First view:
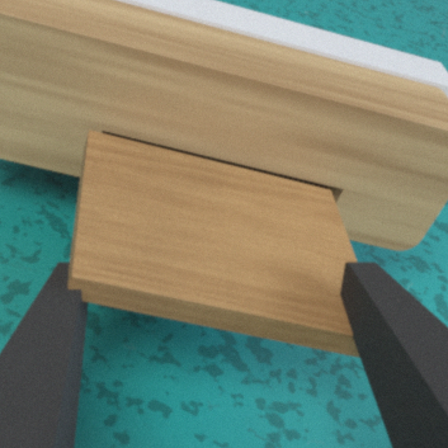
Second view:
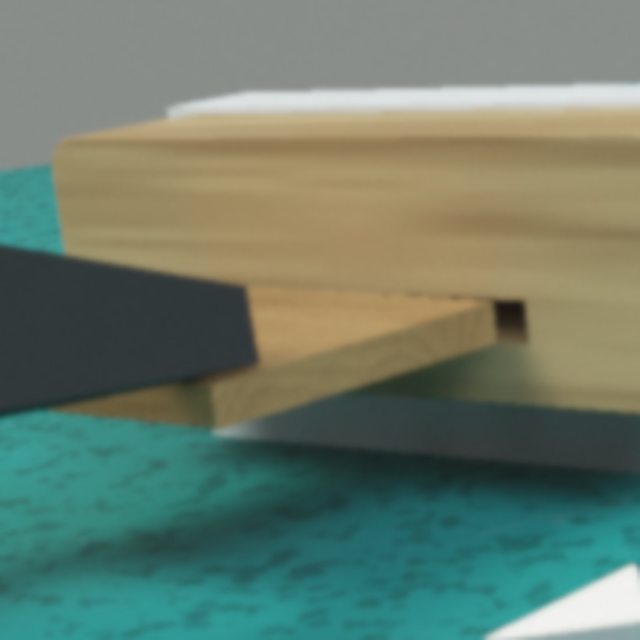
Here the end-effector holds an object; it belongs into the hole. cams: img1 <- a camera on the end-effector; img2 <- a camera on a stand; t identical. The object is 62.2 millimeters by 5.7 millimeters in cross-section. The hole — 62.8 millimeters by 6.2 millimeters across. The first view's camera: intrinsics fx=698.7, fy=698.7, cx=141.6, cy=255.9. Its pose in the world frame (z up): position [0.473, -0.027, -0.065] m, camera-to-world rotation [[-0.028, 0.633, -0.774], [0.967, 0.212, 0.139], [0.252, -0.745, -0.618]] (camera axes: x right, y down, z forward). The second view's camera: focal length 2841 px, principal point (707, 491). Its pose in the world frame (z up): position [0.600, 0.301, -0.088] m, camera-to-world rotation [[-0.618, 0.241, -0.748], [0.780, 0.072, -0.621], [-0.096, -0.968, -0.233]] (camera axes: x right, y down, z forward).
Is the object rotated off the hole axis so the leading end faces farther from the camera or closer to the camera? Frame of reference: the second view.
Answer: Farther

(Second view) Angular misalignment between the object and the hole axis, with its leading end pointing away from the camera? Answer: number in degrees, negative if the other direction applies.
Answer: 2

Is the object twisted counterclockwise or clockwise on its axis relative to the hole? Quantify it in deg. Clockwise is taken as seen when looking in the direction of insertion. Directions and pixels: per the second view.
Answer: Clockwise, 1°

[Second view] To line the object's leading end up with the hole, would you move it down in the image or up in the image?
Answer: Down

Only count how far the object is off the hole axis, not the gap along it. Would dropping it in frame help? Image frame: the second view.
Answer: Yes

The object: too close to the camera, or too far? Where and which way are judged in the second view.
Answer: Too far

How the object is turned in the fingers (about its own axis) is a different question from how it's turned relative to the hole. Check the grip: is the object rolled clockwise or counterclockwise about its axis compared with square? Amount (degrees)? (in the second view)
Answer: Clockwise, 16°
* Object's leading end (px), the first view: (209, 170)
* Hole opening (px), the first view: (222, 171)
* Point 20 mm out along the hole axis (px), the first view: (227, 218)
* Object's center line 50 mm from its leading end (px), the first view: (229, 313)
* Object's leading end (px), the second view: (329, 310)
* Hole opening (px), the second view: (363, 315)
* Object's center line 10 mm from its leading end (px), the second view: (279, 324)
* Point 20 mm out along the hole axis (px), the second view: (259, 343)
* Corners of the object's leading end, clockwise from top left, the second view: (175, 281), (493, 301), (497, 342), (180, 319)
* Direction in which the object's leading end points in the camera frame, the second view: [0.59, -0.24, 0.77]
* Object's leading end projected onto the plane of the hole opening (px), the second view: (344, 306)
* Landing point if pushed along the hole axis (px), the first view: (209, 163)
